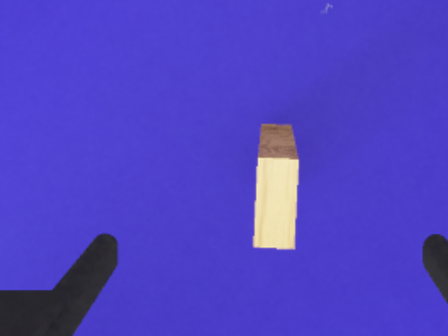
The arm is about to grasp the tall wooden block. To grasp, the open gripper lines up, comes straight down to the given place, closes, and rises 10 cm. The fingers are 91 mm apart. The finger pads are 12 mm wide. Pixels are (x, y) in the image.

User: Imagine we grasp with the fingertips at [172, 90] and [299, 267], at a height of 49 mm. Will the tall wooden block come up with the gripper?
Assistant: No
